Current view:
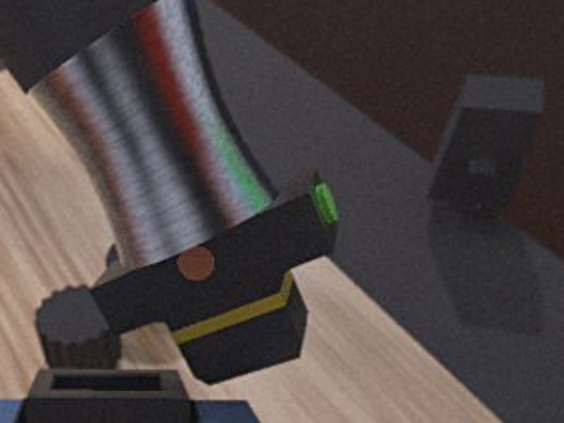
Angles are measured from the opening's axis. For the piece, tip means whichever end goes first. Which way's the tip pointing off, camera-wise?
Away from the camera.
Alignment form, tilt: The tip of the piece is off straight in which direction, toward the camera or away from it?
The tip is off straight by 11° away from the camera.
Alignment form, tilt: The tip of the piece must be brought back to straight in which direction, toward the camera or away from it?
The tip must be brought back 11° toward the camera.
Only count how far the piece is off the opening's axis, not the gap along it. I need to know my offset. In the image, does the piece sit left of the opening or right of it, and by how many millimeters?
Right of it, 29.4 mm
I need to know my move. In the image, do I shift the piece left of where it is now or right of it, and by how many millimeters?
Left of it, 29.4 mm
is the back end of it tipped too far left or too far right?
left
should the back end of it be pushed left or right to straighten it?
right
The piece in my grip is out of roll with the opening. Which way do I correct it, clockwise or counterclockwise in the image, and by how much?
Counterclockwise, by 23°.
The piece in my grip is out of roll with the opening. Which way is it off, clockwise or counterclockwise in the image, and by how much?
Clockwise, by 23°.
